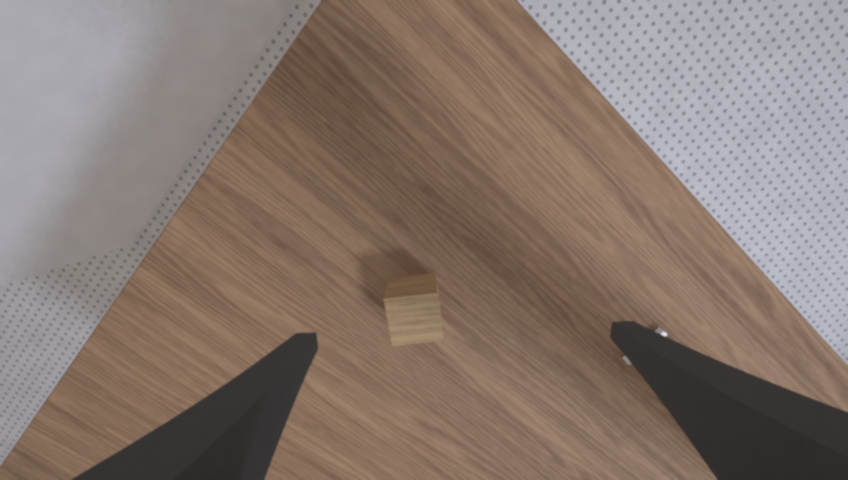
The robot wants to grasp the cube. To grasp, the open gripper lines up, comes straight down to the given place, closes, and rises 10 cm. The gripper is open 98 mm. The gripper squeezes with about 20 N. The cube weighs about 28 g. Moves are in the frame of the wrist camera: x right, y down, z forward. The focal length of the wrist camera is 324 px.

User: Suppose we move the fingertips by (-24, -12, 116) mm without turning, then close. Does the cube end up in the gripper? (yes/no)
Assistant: no

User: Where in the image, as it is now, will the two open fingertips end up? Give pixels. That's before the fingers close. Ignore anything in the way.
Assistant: (338, 270) and (479, 265)

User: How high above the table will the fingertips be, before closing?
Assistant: 22 mm
